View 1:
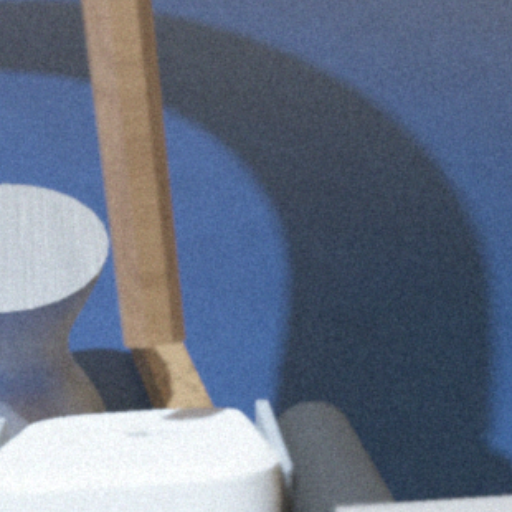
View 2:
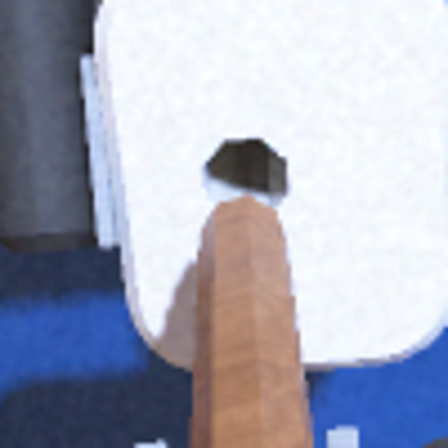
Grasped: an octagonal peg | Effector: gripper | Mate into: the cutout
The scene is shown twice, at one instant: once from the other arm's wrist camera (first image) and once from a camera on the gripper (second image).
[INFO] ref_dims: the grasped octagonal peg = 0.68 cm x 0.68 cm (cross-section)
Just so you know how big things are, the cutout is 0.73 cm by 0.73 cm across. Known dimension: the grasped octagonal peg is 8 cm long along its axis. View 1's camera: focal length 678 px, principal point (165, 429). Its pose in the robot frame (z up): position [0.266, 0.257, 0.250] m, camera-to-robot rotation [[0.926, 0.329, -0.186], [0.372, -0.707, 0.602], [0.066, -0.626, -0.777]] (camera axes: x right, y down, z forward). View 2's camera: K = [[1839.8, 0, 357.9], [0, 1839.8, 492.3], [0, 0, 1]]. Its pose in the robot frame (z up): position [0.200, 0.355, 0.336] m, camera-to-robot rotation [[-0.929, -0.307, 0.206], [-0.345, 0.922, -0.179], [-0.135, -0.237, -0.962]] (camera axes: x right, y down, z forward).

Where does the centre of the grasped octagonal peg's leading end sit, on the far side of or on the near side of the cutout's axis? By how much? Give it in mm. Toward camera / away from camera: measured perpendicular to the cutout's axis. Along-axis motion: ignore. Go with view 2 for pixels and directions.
1.6 mm to the far side
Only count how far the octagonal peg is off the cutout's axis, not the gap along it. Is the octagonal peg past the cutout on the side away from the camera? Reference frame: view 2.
Yes
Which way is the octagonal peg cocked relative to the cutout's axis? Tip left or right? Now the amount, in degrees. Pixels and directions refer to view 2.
2° left
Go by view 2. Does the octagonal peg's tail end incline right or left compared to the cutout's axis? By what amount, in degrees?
2° right
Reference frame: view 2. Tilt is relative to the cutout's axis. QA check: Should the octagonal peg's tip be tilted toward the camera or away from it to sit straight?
The tip should be tilted 5° toward the camera.
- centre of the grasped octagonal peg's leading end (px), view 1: (154, 342)
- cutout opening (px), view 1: (159, 431)
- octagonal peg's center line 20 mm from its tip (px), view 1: (134, 160)
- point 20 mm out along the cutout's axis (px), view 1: (146, 254)
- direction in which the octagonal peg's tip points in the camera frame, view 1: [0.11, 0.96, 0.24]
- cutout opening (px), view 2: (245, 181)
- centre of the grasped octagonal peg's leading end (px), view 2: (243, 238)
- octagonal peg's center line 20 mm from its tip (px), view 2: (246, 308)
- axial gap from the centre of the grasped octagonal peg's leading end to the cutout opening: 10.1 mm
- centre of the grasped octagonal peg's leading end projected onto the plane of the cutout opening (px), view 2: (245, 199)
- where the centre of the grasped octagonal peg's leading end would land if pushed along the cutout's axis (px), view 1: (160, 428)
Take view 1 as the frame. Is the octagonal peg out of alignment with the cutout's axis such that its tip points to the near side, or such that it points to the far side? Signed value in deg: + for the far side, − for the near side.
5
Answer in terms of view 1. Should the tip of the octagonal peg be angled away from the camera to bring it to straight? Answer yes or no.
no
